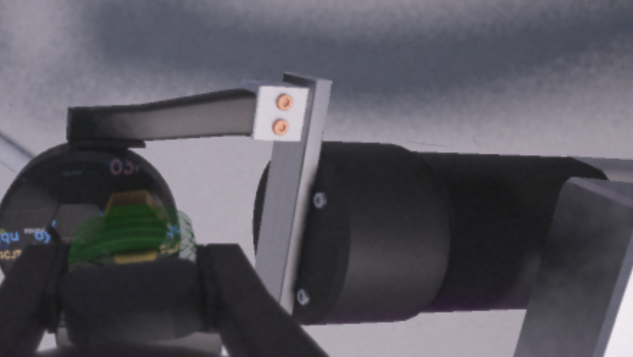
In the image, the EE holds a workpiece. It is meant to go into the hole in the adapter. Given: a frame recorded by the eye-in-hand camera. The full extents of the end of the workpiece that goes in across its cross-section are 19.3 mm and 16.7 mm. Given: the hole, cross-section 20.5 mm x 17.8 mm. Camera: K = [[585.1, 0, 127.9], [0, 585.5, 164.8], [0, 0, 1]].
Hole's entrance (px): [79, 232]
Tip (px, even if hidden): [132, 218]
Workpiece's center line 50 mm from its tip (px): [131, 308]
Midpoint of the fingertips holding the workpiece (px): [132, 261]
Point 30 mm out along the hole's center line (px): [69, 278]
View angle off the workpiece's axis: 21.6°
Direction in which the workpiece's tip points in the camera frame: [0.01, -0.28, 0.96]
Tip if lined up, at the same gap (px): [77, 244]
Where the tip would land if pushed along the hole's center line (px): [133, 207]
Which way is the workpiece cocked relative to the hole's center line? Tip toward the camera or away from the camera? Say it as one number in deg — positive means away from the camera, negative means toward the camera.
0.0
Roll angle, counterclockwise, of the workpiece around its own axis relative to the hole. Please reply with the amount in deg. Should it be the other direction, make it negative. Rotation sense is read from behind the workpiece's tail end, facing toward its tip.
4.5
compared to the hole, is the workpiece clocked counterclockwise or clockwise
counterclockwise
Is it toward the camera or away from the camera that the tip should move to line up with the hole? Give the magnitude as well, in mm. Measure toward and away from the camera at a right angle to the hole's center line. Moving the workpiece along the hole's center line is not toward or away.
Away, 10.4 mm
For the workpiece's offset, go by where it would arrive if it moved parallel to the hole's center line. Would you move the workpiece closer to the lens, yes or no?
No
